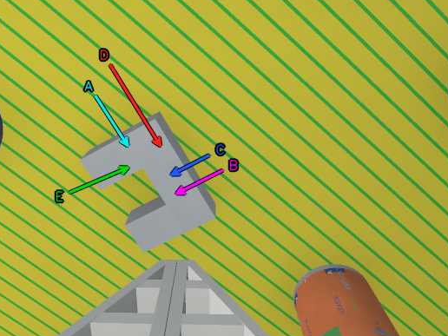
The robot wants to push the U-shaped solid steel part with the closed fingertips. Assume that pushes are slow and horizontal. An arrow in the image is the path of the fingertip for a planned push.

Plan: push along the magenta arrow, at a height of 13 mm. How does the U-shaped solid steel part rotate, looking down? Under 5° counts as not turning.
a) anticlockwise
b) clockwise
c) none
b
